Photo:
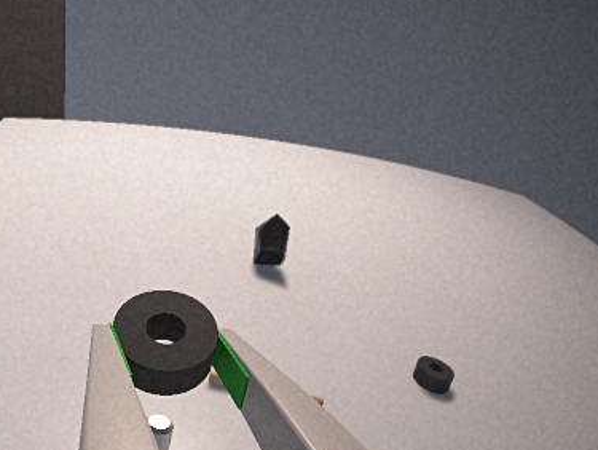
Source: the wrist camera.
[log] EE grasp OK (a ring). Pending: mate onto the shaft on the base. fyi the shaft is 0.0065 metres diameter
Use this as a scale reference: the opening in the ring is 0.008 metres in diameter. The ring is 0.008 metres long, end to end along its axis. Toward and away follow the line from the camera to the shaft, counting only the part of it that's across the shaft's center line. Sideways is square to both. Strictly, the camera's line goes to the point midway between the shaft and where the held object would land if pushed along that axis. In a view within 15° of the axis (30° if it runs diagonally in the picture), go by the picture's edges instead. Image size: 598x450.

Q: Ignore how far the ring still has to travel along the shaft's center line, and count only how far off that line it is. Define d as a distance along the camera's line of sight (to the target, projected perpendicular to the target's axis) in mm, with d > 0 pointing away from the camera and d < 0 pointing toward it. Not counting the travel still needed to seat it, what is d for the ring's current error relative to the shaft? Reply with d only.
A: 5
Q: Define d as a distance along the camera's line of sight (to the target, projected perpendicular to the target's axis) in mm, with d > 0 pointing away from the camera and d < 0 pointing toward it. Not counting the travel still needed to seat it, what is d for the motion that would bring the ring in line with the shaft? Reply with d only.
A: -5
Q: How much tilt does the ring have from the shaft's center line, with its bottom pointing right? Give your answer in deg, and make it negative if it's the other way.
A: 2
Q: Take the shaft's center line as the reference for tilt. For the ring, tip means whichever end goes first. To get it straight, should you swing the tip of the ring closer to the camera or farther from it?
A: closer
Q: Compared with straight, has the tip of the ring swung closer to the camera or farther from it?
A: farther
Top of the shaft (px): (159, 421)
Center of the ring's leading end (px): (162, 354)
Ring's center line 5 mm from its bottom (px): (164, 338)
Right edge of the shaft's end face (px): (170, 423)
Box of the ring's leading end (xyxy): [113, 317, 212, 396]
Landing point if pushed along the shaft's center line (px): (153, 407)
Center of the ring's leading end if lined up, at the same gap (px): (169, 367)
